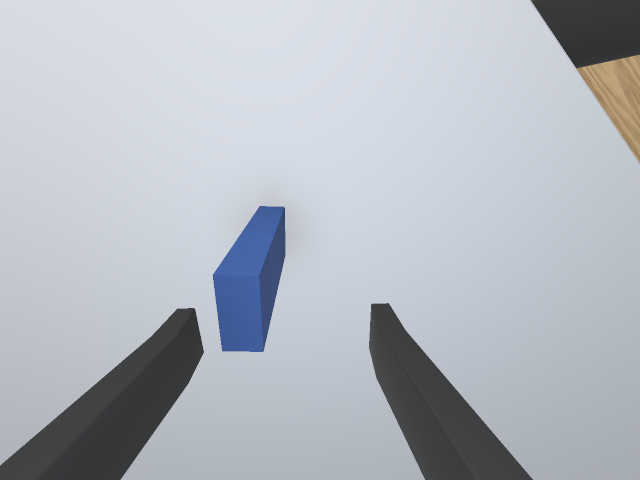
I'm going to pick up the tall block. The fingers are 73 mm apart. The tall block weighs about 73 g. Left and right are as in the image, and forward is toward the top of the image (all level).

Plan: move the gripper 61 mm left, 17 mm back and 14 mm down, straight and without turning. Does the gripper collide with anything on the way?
Yes.

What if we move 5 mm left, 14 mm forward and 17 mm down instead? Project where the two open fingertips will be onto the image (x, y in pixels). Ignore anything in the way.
(196, 281) and (353, 277)
